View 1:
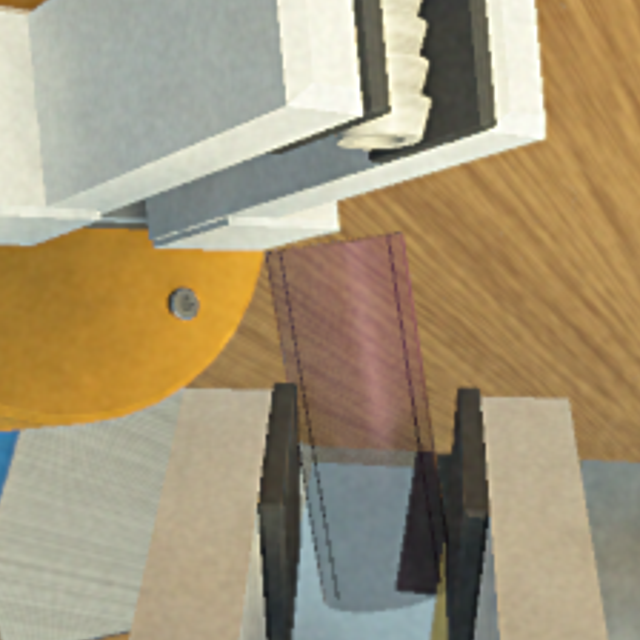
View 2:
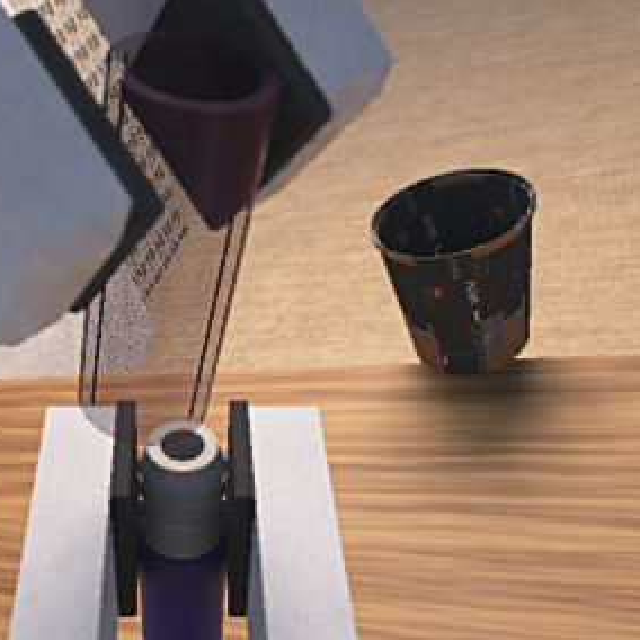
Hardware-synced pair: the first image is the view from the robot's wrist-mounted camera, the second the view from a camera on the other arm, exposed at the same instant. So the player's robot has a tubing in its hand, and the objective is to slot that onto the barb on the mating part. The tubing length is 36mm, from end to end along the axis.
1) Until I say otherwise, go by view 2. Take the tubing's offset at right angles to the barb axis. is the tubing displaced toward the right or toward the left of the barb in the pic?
toward the left

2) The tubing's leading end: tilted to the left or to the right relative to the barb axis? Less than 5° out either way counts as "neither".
Left

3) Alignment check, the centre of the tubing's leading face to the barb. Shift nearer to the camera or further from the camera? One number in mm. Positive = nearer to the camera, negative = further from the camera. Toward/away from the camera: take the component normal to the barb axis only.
-2.6

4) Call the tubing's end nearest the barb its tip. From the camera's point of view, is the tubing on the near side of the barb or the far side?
The near side.

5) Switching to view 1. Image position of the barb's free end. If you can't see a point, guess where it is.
(379, 141)

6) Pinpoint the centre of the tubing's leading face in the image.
(334, 241)

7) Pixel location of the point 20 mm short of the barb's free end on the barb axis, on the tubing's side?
(391, 346)

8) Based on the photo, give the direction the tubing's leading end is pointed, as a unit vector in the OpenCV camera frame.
[-0.15, -0.97, -0.17]

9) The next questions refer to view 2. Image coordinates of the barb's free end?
(182, 445)

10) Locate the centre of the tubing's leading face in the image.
(142, 400)

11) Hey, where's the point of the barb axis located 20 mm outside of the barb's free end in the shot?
(182, 303)

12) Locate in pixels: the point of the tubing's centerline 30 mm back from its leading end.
(183, 136)

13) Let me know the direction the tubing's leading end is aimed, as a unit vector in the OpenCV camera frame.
[-0.14, 0.67, 0.72]

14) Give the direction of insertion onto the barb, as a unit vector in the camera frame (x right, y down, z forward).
[0.00, 0.70, 0.72]

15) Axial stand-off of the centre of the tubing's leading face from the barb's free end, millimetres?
9.5 mm

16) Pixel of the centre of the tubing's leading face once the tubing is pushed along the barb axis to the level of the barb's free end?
(145, 462)

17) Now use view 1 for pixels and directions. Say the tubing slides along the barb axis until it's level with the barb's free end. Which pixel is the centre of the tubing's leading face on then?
(328, 142)

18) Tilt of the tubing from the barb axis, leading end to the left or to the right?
Left

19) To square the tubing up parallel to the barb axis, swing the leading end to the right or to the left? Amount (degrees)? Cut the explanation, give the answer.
Right, 5°
